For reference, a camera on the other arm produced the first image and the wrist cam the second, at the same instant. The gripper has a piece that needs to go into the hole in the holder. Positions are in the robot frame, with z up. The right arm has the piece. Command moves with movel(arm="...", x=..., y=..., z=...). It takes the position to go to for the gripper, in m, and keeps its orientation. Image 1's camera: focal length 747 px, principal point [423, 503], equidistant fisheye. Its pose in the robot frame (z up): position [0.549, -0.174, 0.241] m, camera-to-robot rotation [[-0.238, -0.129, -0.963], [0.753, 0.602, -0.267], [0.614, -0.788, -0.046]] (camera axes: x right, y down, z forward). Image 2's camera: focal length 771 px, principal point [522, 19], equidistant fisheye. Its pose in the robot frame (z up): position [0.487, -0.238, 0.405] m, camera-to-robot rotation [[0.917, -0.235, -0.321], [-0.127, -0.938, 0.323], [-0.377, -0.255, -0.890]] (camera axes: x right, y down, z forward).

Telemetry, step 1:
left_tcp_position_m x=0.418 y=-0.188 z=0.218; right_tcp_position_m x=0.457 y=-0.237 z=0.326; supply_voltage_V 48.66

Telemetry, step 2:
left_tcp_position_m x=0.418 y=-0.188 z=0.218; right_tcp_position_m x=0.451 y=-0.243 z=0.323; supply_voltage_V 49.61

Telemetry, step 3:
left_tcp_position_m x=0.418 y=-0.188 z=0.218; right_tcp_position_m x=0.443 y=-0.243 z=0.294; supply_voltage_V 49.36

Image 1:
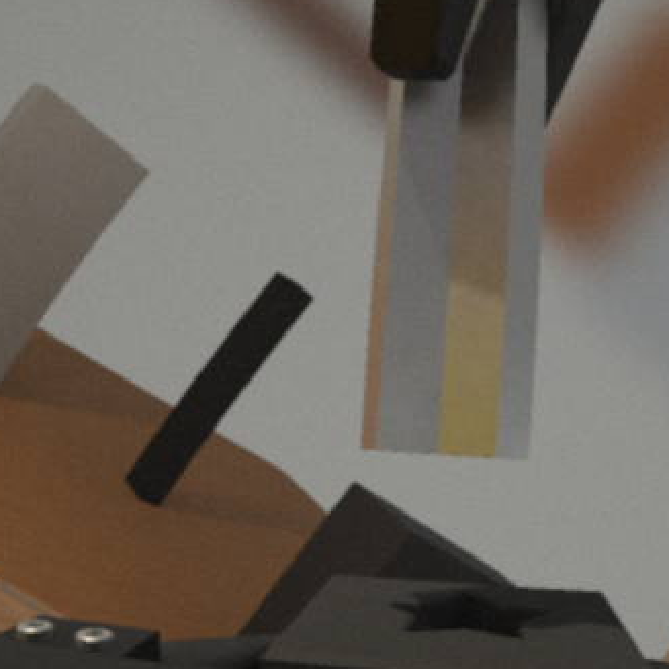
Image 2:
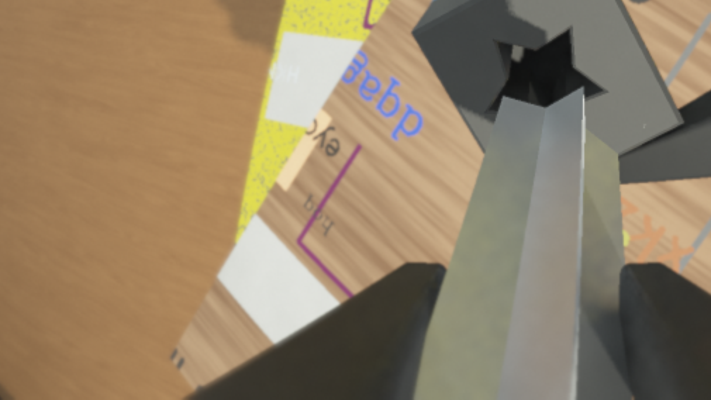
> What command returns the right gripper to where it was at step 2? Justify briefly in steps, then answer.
Now at x=0.443 y=-0.243 z=0.294
Move by x=0.008 y=0.000 z=0.029
x: 0.443 + 0.008 = 0.451
y: -0.243 + 0.000 = -0.243
z: 0.294 + 0.029 = 0.323
So: movel(arm="right", x=0.451, y=-0.243, z=0.323)

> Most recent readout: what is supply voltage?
49.36 V

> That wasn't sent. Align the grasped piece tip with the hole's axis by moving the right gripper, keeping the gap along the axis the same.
movel(arm="right", x=0.443, y=-0.238, z=0.297)
